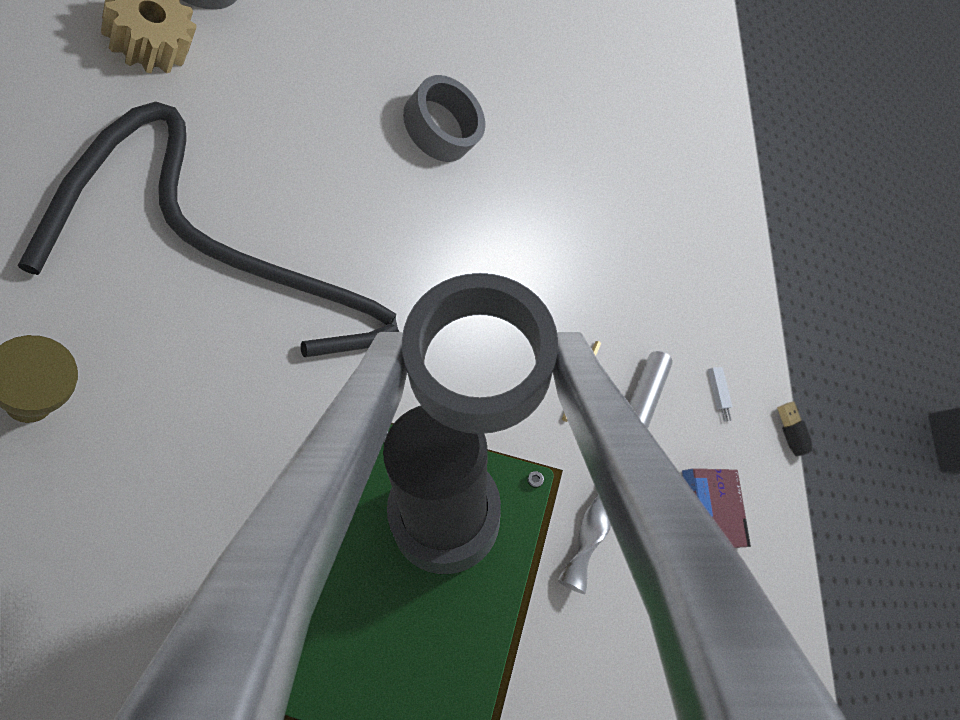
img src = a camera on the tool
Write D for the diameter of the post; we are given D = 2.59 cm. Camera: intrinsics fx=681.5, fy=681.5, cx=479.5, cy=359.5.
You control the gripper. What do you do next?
Tilt the gripped collar's tail end 7° to the far side, pivoting on its leading end. Shift the gripped collar 12.3 mm left and 14.2 mm to the near side. Then slide it straight on.
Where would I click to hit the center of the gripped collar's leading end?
(479, 364)
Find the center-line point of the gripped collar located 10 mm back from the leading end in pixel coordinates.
(479, 347)
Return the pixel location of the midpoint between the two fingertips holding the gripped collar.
(479, 351)
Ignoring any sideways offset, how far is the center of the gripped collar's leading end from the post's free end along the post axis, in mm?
13.8 mm
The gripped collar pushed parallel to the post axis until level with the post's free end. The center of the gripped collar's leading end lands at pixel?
(480, 391)
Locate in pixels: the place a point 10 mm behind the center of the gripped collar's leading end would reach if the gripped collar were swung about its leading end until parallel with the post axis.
(479, 342)
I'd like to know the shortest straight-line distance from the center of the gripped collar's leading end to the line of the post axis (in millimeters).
18.8 mm
